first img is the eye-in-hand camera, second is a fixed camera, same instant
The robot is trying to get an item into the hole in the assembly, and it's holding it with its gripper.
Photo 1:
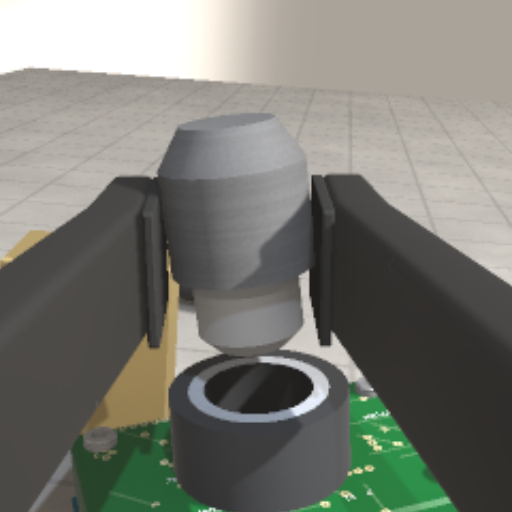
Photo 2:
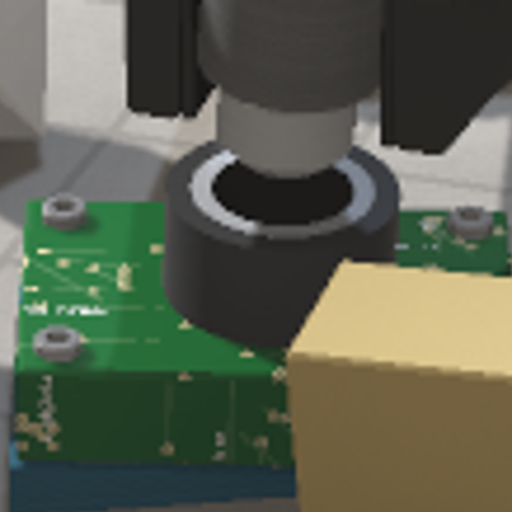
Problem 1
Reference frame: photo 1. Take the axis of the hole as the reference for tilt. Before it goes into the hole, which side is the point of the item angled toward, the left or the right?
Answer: It's angled toward the right.
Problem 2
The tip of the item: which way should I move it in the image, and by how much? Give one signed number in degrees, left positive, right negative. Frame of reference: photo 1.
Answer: 4°
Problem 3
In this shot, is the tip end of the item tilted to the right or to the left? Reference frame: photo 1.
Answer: It's tilted to the right.
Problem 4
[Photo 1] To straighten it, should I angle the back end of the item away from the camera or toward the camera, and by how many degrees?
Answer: Toward the camera, 3 degrees
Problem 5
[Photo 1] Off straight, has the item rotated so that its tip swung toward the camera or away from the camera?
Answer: Toward the camera
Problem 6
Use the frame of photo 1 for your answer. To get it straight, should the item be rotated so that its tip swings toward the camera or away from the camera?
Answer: Away from the camera
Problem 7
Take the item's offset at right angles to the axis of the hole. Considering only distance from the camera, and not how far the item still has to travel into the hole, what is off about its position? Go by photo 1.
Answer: It is too far from the camera
